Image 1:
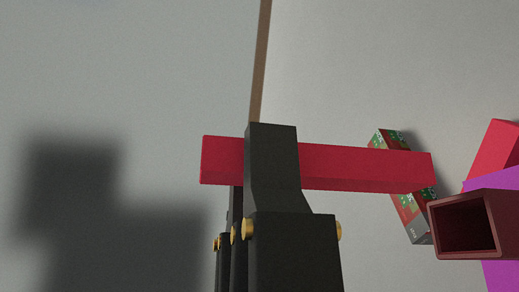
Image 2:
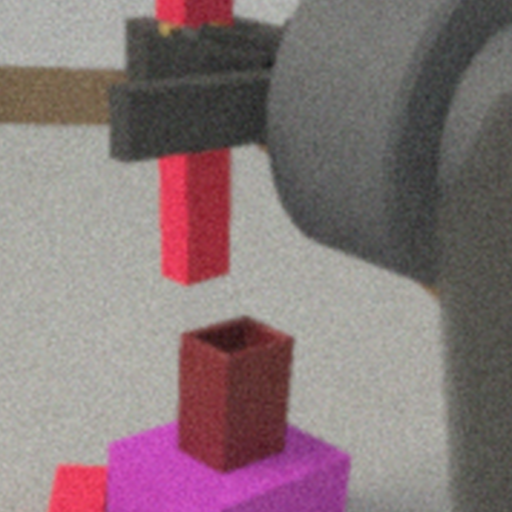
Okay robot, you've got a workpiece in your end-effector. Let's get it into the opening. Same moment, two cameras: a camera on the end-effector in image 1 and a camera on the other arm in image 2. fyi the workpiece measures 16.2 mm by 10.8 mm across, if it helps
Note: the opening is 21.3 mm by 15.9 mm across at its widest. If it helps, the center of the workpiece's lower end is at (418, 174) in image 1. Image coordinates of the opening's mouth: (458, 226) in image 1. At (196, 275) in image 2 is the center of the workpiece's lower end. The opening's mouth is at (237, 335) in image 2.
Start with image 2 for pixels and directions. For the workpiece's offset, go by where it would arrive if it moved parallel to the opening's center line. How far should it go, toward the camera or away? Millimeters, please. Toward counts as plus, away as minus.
+12.2 mm
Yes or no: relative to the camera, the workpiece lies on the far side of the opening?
Yes
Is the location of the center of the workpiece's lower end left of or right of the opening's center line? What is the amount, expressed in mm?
left, 12.4 mm
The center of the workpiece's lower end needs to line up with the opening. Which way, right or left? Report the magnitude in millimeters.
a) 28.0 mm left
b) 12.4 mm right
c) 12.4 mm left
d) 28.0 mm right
b
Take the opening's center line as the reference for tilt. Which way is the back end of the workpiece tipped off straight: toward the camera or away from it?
The back end is tipped toward the camera.
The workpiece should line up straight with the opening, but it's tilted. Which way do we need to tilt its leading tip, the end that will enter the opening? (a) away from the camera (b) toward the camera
b
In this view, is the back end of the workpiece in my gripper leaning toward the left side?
Yes
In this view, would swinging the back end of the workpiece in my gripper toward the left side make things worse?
Yes
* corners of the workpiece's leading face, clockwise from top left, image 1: (403, 167), (430, 154), (436, 183), (407, 193)
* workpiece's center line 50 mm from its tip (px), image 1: (280, 165)
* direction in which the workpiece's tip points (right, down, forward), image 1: [0.98, 0.07, 0.18]
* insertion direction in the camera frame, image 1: [0.97, 0.09, 0.22]
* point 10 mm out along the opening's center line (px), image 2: (239, 300)
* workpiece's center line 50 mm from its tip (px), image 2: (194, 80)
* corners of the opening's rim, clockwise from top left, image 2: (190, 334), (245, 318), (284, 336), (229, 353)
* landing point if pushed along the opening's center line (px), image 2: (194, 316)
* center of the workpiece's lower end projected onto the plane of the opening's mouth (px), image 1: (446, 176)
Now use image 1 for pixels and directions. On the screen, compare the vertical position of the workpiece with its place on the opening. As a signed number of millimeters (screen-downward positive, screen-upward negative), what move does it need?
+16.7 mm
